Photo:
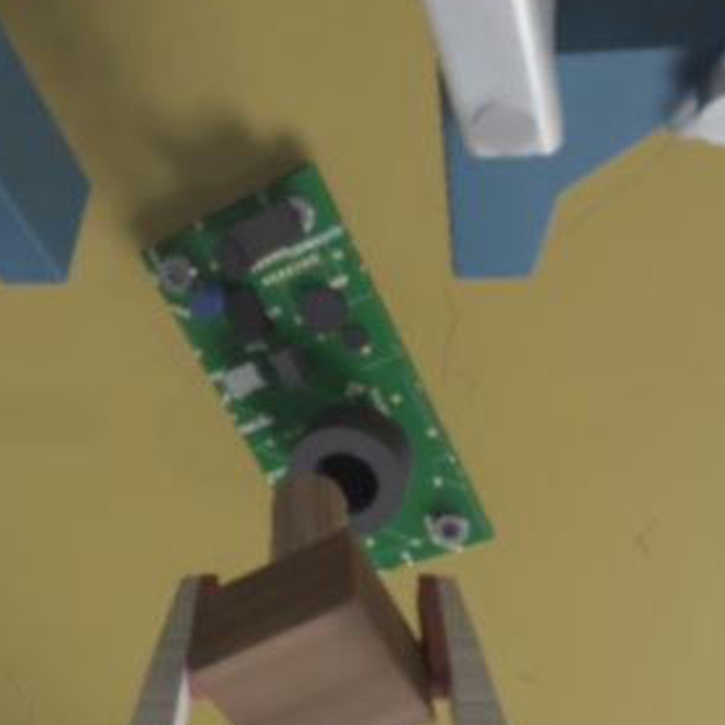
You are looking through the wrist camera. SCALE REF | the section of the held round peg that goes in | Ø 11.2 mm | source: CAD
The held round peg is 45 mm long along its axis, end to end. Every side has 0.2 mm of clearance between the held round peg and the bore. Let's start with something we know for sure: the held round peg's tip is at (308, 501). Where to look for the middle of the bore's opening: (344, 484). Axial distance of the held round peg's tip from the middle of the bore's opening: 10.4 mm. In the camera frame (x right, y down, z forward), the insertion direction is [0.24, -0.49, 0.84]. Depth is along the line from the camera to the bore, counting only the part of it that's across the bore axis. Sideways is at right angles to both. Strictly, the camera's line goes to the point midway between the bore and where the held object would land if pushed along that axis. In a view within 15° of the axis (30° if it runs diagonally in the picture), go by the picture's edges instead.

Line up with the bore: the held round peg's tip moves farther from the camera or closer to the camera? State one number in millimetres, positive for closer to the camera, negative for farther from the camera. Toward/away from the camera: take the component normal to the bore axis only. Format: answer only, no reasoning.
-1
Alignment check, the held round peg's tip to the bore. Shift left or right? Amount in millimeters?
4 mm right
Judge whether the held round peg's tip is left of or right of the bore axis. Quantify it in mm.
4 mm left
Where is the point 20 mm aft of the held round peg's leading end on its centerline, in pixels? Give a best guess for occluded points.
(310, 575)
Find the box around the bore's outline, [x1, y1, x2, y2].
[310, 452, 378, 514]
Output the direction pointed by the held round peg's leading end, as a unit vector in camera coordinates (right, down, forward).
[-0.03, -0.51, 0.86]
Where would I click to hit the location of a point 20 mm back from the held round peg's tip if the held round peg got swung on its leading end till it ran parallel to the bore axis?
(272, 571)
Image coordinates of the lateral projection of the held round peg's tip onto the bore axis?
(329, 515)
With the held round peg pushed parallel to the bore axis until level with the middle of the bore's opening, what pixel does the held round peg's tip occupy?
(323, 470)
